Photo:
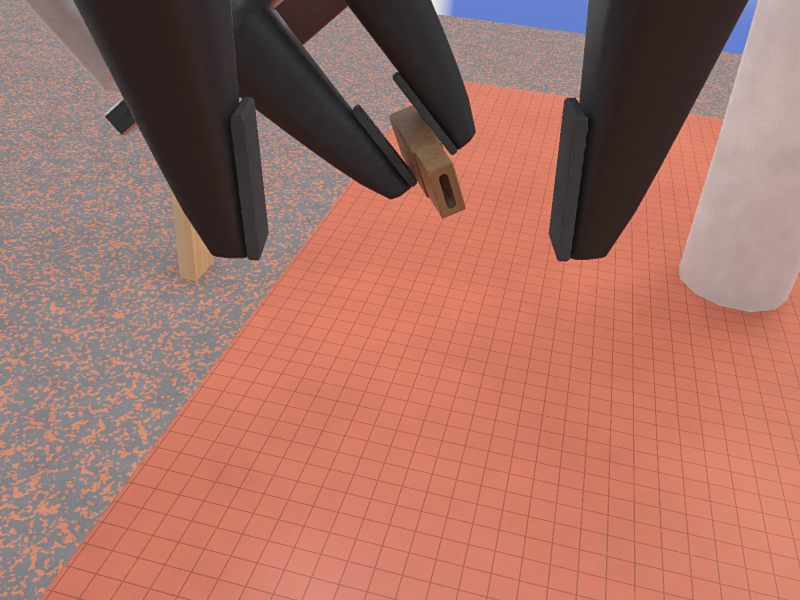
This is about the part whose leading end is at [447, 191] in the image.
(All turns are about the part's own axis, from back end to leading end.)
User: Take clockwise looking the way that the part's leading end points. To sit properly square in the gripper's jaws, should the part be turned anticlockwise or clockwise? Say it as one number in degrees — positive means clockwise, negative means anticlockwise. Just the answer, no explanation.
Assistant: 19
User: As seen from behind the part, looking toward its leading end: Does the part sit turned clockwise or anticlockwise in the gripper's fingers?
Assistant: Anticlockwise
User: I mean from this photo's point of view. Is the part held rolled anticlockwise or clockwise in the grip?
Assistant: Clockwise
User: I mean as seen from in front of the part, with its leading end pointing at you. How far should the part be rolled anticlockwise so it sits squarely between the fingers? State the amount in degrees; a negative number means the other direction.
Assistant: 19
